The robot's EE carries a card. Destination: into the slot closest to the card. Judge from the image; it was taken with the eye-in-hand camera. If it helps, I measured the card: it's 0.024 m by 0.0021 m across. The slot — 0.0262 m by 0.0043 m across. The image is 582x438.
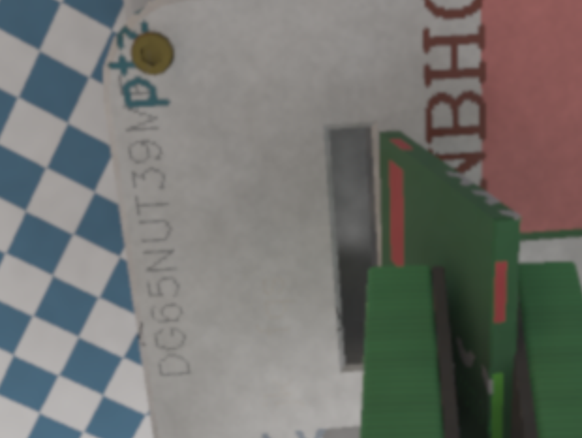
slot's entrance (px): (357, 252)
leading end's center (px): (390, 246)
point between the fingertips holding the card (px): (466, 312)
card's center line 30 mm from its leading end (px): (494, 362)
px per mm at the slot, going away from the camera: 9.1
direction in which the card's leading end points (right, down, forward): [-0.26, -0.35, 0.90]
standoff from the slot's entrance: 1.7 mm
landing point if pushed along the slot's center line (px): (389, 241)

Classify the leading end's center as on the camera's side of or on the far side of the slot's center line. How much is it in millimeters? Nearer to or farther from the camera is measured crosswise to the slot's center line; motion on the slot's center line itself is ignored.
camera's side, 0.5 mm

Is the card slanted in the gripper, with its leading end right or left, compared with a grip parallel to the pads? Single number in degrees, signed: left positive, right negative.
13

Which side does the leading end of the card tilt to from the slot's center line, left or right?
left

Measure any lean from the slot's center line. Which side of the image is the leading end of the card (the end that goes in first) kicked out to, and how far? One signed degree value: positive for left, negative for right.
10°

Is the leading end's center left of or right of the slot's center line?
right

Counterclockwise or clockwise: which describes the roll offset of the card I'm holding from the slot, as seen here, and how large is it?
Clockwise, 2°.

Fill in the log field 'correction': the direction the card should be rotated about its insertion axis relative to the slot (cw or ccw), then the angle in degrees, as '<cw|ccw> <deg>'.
ccw 2
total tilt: 10°
